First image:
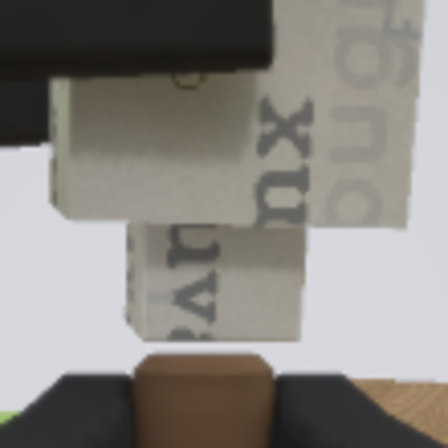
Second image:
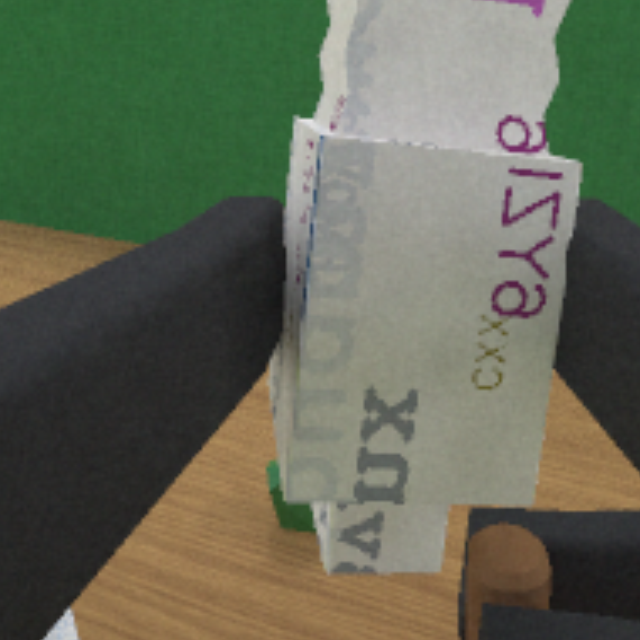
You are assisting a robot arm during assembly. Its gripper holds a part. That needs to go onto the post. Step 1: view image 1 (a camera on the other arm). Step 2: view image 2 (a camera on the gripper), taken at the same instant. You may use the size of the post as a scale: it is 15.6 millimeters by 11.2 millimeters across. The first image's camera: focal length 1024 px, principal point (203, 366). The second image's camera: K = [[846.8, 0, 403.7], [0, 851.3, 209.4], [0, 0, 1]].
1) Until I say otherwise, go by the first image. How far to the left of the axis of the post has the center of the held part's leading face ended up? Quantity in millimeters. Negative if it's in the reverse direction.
-1

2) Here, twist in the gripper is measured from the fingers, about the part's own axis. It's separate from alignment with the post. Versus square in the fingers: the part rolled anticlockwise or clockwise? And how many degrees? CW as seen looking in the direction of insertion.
12° anticlockwise

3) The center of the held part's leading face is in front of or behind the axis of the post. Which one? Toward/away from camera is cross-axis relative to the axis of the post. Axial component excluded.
behind

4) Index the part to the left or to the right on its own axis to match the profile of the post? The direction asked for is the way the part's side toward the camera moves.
left

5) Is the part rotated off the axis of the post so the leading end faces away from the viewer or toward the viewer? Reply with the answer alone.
away

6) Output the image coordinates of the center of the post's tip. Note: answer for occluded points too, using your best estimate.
(203, 354)

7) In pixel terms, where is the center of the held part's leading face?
(209, 331)

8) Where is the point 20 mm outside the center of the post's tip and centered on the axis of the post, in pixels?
(203, 171)

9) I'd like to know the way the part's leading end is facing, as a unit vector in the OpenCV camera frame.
[-0.04, 0.98, 0.21]

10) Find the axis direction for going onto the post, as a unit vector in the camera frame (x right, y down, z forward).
[0.00, 1.00, 0.10]

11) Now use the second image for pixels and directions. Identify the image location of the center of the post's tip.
(508, 547)

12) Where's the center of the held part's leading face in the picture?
(371, 534)

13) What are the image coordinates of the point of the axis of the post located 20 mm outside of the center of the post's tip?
(511, 413)

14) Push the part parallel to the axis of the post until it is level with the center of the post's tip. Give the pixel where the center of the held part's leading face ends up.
(371, 543)

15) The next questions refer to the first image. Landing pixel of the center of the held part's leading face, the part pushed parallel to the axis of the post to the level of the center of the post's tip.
(209, 342)
